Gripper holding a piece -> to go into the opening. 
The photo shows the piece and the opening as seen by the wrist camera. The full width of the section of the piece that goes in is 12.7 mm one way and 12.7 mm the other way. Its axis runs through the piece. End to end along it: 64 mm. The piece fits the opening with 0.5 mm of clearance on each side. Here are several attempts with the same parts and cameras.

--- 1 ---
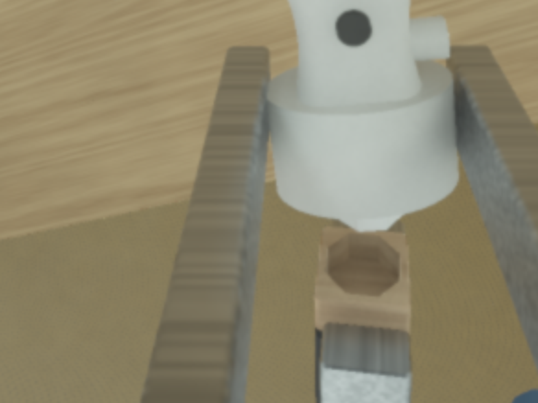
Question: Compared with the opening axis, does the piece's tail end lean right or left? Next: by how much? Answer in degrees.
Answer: 6 degrees left

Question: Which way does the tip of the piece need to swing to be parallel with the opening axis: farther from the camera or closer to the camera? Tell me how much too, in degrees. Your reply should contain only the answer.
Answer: 2 degrees farther

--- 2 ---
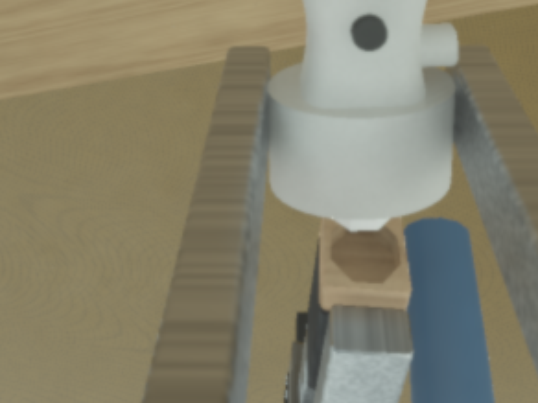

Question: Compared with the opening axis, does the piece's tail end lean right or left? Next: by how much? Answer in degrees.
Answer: 8 degrees left

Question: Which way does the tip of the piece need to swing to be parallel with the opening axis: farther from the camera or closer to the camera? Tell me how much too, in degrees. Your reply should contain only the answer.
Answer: 11 degrees farther

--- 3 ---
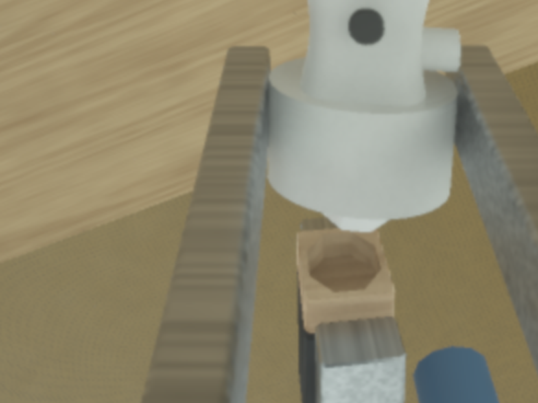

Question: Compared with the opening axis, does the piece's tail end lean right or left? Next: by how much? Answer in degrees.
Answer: 2 degrees right

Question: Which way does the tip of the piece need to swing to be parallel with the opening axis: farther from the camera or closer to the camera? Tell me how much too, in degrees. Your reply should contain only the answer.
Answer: 3 degrees farther

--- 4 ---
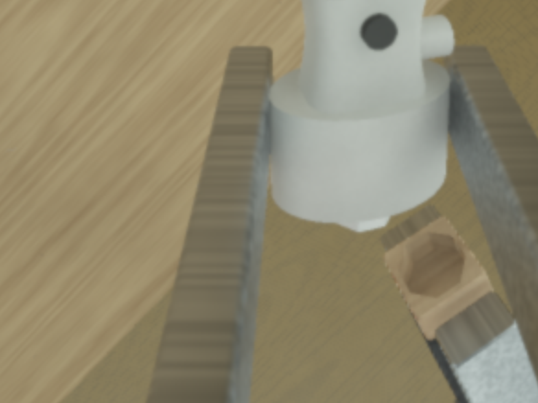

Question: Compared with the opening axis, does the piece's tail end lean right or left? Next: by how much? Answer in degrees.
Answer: 23 degrees right

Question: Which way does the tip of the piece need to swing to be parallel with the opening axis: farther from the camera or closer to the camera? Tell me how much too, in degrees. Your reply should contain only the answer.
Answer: 2 degrees farther

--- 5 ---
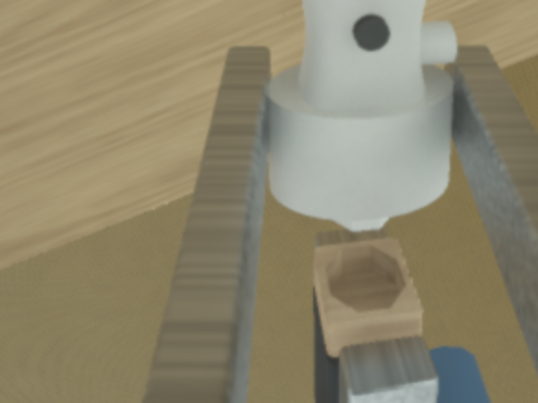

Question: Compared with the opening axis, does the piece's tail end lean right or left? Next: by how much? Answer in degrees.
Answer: 0 degrees

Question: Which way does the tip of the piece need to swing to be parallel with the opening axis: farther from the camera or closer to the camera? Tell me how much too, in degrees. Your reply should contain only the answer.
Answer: 0 degrees

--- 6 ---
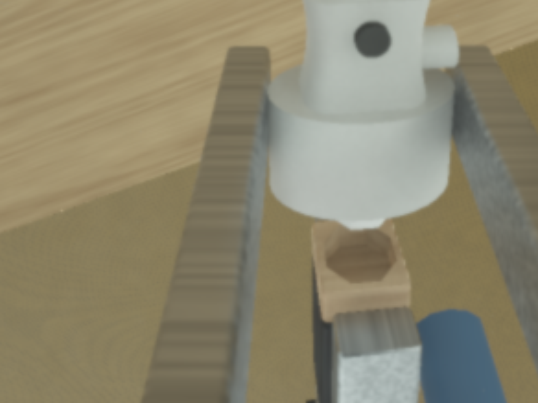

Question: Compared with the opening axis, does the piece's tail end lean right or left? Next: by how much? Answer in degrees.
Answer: 0 degrees

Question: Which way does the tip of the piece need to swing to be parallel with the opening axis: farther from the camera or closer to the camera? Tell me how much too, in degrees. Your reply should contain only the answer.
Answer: 0 degrees

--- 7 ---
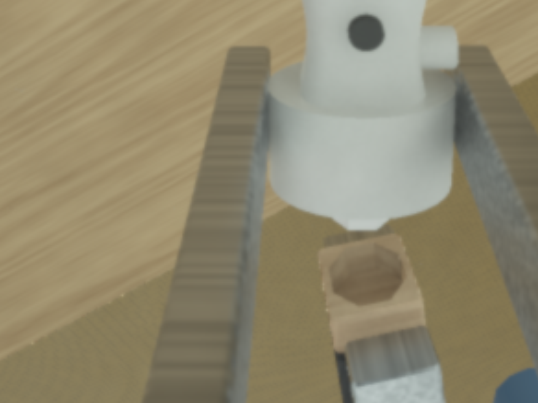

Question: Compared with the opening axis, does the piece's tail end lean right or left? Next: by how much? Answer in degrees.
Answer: 8 degrees right

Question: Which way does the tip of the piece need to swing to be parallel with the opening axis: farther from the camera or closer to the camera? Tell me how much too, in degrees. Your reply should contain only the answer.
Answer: 3 degrees closer
